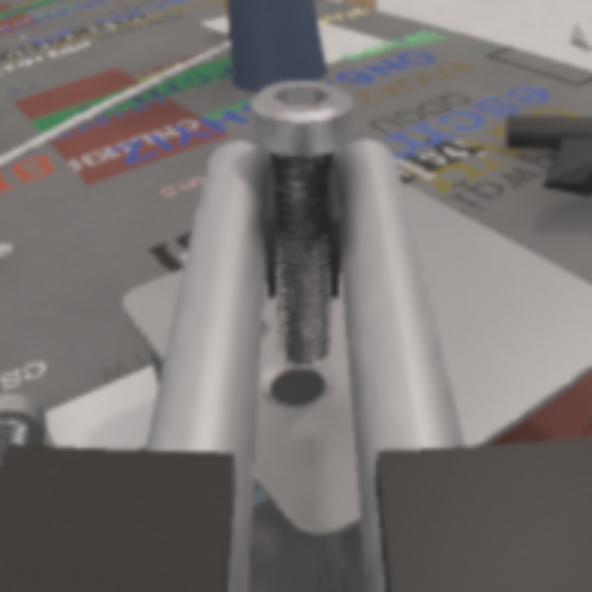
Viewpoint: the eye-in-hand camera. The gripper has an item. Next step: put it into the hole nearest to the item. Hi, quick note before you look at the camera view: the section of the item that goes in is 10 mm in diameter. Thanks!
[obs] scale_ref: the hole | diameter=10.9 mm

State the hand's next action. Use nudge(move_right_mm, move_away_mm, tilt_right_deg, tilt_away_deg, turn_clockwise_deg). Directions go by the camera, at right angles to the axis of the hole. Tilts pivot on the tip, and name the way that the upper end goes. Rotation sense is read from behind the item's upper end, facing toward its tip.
nudge(-2.2, -0.2, -6, 1, 0)
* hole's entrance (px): x=297, y=381
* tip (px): x=304, y=351
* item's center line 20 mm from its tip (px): x=303, y=260
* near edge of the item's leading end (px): x=307, y=368
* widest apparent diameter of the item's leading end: 52 px
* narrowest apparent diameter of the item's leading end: 33 px
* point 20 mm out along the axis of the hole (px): x=284, y=297
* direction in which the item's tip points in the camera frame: [0.01, 0.87, 0.50]
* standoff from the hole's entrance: 7 mm
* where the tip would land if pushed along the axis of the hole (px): x=308, y=379
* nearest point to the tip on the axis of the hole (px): x=293, y=353
